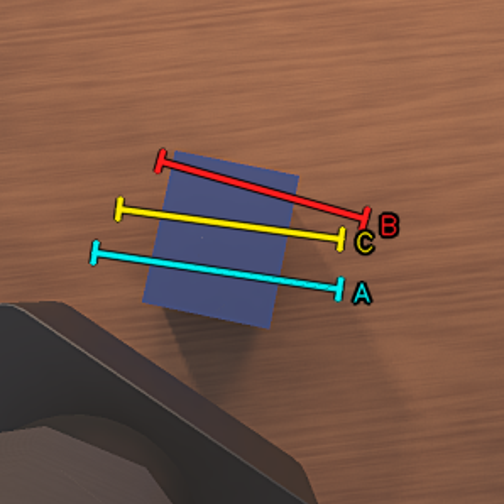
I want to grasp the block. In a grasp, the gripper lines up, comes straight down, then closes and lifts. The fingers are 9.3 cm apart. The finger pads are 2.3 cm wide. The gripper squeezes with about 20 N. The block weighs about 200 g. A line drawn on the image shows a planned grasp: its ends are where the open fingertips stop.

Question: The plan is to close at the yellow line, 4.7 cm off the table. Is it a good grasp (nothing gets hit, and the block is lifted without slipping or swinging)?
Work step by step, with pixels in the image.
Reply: Open fingertips: [119, 209] and [341, 239]
Way in: clear.
The fingers overlap it by 2.8 cm from their tips.
Width at the pads: 5.0 cm
Once gripped, the pads press on it head-on.
Weight: about 200 g
Center of mass: [222, 243], 0.8 cm horizontally from the middle of where it's gripped
The pads can hold that.
Answer: Yes.
